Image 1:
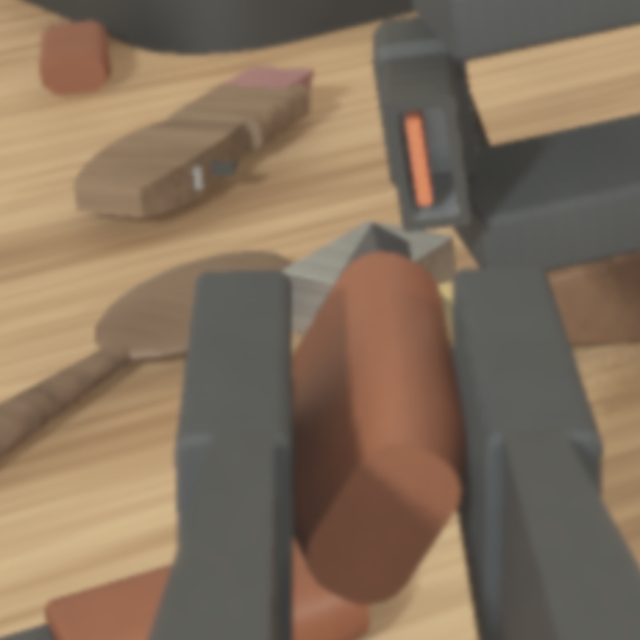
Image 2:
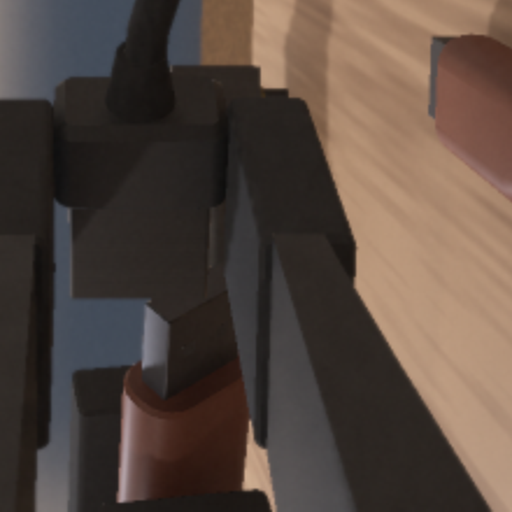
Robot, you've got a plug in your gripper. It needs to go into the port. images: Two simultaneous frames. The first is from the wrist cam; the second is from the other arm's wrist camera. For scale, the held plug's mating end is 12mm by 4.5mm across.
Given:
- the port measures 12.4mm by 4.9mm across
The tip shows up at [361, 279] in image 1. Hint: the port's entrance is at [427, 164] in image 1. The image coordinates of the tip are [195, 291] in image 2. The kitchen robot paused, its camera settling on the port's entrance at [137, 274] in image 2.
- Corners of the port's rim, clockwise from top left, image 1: [396, 112], [443, 107], [458, 215], [412, 221]
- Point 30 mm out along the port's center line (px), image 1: [431, 296]
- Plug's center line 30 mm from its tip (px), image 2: [182, 478]
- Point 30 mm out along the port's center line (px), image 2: [134, 462]
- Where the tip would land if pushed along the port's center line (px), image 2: [198, 225]
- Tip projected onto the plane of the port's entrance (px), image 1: [363, 236]

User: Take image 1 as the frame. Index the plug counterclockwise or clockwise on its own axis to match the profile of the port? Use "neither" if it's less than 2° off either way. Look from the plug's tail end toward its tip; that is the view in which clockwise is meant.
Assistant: Counterclockwise

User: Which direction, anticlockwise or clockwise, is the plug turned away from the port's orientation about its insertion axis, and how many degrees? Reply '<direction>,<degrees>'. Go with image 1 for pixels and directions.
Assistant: clockwise,38

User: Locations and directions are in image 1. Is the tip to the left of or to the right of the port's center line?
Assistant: Left

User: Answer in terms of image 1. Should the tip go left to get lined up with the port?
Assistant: No

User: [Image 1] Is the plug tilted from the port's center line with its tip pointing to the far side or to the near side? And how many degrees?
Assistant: Far side, 2°

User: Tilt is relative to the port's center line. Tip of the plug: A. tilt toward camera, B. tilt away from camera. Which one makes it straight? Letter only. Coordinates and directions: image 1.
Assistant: A

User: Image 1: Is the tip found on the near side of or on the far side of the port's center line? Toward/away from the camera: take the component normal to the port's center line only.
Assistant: Far side

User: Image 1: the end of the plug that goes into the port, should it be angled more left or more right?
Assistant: right

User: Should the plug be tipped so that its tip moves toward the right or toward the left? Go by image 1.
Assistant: Its tip should move toward the right.

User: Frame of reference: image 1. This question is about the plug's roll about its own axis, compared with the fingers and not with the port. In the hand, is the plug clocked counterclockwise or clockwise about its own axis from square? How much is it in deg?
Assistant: Clockwise, 30°

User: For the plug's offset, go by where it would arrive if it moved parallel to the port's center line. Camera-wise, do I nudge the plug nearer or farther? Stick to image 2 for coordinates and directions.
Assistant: nearer

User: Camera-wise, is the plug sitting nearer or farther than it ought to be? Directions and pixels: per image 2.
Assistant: farther
